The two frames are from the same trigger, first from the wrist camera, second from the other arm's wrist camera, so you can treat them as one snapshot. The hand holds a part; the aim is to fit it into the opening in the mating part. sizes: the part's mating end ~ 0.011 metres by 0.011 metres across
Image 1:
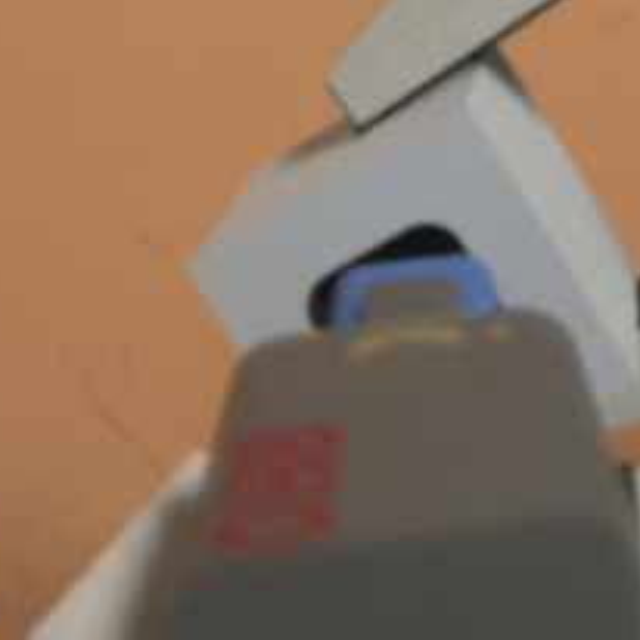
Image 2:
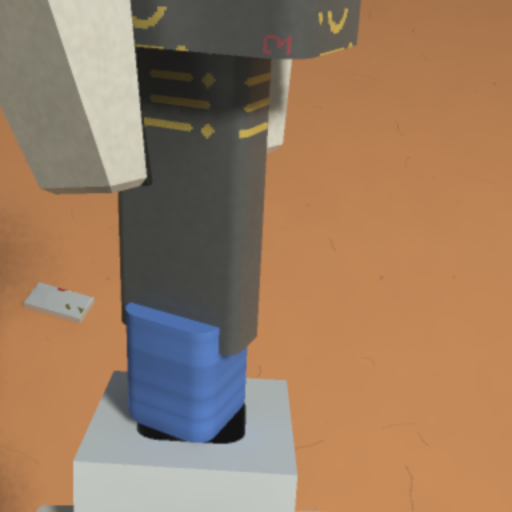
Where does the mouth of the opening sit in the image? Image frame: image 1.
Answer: [412, 324]
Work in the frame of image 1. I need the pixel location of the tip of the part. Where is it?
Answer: [419, 336]
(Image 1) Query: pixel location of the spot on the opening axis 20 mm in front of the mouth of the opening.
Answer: [372, 457]
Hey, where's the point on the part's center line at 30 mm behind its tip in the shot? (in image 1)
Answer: [427, 526]
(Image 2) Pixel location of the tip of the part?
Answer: [187, 408]
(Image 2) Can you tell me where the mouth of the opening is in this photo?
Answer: [193, 415]
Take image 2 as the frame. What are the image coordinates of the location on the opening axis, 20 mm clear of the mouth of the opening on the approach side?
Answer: [198, 249]
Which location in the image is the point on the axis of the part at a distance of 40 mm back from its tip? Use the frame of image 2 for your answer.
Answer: [191, 52]
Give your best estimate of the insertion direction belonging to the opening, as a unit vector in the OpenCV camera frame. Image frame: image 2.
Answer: [-0.04, 0.97, 0.26]
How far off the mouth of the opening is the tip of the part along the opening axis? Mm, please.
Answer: 1 mm
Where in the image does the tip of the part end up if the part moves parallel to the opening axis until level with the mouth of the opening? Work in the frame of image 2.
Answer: [187, 416]
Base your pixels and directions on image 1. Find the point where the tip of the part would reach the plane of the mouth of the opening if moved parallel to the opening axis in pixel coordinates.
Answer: [420, 330]
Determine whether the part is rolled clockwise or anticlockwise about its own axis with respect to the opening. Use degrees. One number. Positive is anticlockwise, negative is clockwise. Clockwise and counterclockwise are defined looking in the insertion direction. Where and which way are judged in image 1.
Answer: -26
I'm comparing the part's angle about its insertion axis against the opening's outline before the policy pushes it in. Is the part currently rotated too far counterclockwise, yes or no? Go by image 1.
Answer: No.
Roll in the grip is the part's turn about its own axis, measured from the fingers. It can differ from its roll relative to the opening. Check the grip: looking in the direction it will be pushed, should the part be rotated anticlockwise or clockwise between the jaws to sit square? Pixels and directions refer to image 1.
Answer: It should be rotated clockwise between the jaws.
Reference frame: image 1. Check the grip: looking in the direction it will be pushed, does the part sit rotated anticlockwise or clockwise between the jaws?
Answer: It sits rotated anticlockwise between the jaws.
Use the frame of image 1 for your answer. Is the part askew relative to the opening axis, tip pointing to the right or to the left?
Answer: Left
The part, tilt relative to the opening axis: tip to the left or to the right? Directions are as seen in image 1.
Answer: Left
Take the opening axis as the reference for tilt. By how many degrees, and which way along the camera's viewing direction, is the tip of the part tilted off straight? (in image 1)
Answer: 6° away from the camera
